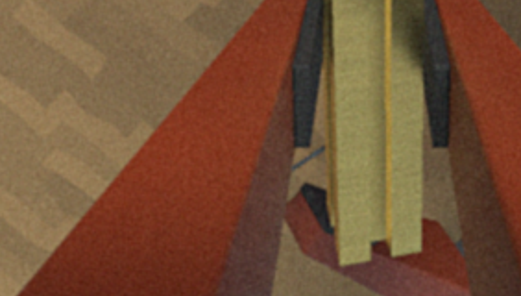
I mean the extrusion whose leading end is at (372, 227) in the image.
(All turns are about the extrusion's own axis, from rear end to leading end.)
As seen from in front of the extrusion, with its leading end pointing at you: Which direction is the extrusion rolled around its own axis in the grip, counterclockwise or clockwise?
clockwise
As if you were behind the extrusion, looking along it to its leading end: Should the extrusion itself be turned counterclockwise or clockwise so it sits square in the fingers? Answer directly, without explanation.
clockwise
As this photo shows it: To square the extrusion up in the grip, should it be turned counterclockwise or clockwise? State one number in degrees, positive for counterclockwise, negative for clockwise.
-12
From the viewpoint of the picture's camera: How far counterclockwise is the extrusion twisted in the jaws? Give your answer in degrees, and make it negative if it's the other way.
12
